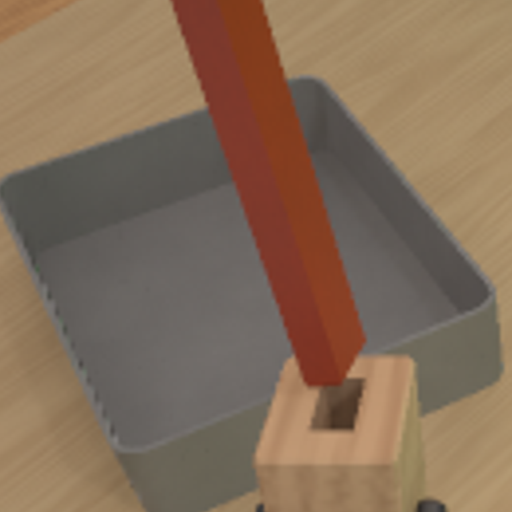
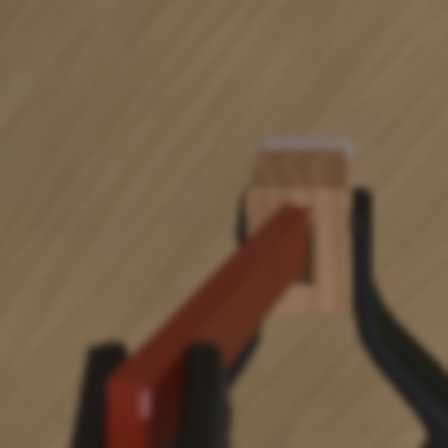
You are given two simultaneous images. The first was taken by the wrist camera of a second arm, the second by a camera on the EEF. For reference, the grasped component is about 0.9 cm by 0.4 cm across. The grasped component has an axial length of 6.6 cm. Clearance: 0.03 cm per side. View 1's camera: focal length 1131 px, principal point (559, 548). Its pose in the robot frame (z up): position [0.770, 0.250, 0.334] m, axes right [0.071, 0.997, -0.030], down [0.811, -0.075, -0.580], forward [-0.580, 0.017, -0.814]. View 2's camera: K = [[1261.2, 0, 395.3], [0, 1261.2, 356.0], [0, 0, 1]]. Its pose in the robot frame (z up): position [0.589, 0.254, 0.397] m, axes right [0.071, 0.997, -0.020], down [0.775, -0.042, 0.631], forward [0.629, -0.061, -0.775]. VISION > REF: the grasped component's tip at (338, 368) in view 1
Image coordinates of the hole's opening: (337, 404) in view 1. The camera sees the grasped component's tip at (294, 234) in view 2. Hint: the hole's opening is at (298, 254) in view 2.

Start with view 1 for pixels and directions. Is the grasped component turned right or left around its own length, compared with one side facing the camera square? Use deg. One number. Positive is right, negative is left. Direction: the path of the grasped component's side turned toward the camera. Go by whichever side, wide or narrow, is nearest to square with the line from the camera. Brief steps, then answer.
Across its tip, its midline runs from (325, 369) to (351, 366)
Square to the camera, that would run from (325, 371) to (351, 364)
So it's rolled about 25° left
=> -25
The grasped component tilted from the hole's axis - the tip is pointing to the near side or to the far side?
near side
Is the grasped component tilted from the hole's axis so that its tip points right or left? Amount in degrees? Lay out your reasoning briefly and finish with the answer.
Tip at (338, 368)
30 mm back along its center line: (240, 67)
If it were straight, that would be at (293, 71)
The difference has a component of 52.7 px left
At about 11.71 px/mm, that's 52.7 / 11.71 = 4.5 mm
Its tail end leans asin(4.5 / 30) = 9° that way, so its tip points right
=> 9 deg right
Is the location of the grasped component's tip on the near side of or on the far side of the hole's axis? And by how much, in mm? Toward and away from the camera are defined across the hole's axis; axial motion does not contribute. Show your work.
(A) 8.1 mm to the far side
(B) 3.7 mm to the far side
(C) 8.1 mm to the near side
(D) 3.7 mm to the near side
View 1: tip at (338, 368), hole at (337, 404)
View 2: tip at (294, 234), hole at (298, 254)
Let g be the gap along the axis, d the offset away from view 1's camera, and s the offset to the right in view 1
s ≈ 0.6 mm
In view 1 it looks 3.7 mm out along the axis: 0.83 g + 0.55 d = 3.7
In view 2 it looks -2.6 mm out along the axis: 0.37 g - 0.85 d - 0.37 s = -2.6
Solving: g = 2.0 mm, d = 3.7 mm
=> B
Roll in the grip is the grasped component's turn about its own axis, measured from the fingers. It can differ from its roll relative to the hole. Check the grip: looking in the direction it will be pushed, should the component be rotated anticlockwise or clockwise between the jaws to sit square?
It should be rotated anticlockwise between the jaws.
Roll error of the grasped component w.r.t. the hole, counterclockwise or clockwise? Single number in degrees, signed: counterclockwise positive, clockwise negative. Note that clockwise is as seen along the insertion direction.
-7
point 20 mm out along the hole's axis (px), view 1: (309, 221)
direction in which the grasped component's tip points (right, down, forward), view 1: [0.17, 0.79, 0.59]
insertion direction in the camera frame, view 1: [0.00, 0.75, 0.66]
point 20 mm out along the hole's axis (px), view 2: (289, 312)
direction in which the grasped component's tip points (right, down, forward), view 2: [0.16, -0.36, 0.92]
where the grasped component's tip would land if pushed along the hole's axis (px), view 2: (295, 229)
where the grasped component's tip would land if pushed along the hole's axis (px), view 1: (340, 384)
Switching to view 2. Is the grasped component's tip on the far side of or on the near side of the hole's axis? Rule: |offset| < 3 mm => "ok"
near side
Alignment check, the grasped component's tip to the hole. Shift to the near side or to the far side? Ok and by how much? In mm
3.6 mm to the far side
